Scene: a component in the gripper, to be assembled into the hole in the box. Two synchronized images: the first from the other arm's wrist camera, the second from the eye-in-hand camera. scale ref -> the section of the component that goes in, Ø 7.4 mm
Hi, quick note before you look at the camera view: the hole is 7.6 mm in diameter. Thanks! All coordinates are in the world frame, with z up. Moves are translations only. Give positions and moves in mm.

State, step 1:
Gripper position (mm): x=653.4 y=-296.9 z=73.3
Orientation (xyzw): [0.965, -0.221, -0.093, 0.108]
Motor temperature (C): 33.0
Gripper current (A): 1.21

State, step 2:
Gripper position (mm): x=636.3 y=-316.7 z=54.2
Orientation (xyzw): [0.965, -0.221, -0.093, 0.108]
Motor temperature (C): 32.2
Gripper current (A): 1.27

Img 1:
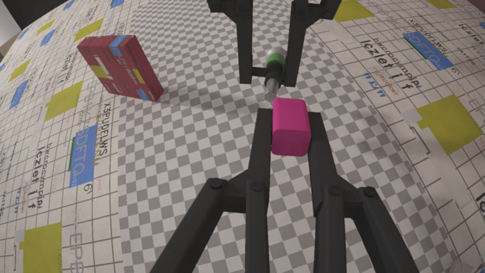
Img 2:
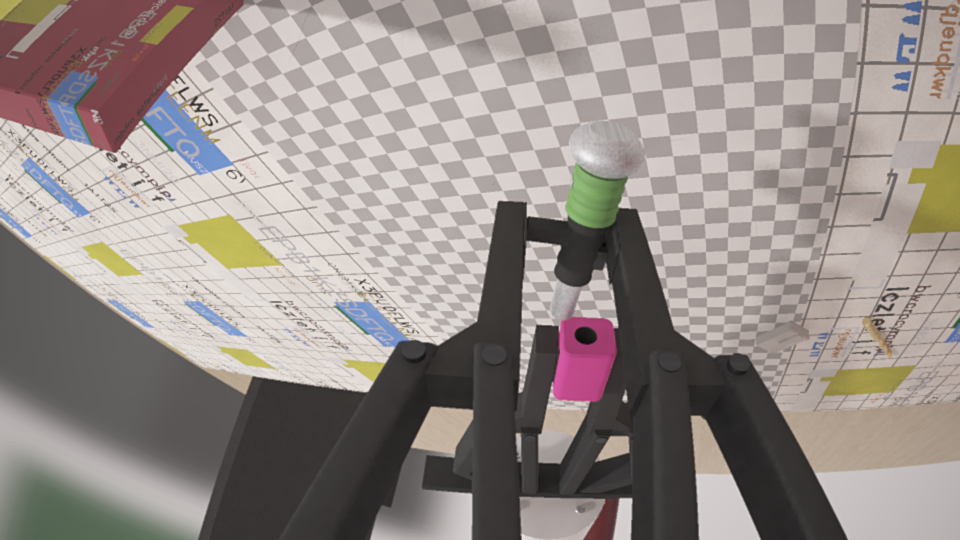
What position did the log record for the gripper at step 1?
x=653.4 y=-296.9 z=73.3
